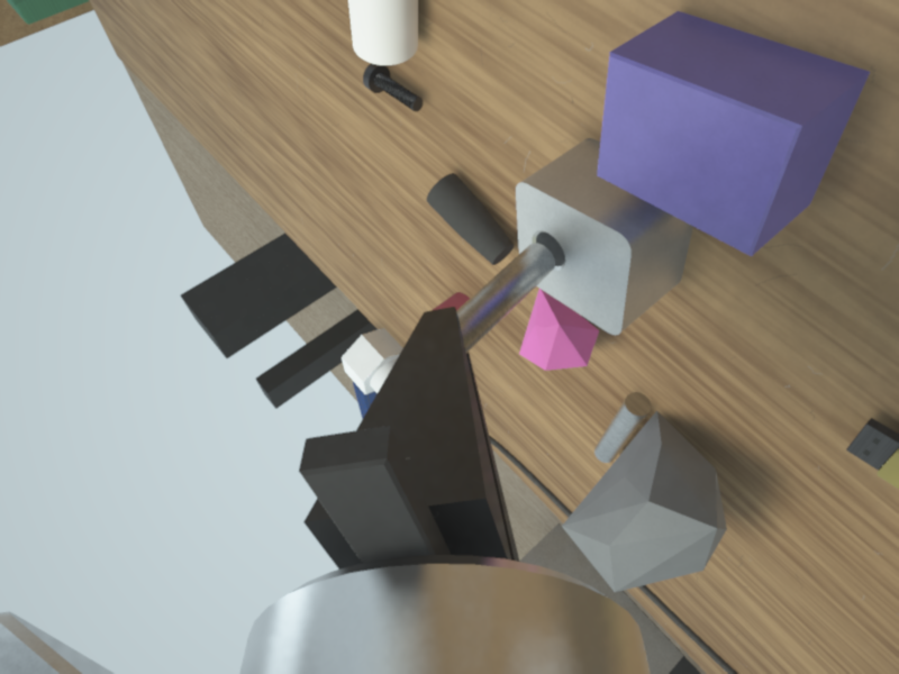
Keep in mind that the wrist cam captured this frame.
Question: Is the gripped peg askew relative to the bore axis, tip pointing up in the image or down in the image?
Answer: Up
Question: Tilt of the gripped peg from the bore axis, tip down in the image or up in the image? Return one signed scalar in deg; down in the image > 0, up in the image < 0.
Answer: -5
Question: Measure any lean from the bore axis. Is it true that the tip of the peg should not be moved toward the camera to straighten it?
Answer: No
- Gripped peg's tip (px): (540, 257)
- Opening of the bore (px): (548, 250)
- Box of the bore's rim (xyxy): [534, 233, 563, 267]
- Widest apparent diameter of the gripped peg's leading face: 34 px
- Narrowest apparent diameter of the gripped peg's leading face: 22 px
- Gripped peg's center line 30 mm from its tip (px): (478, 315)
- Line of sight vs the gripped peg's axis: 52°
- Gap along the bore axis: 3.9 mm
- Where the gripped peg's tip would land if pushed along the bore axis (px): (549, 251)
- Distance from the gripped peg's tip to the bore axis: 0.5 mm
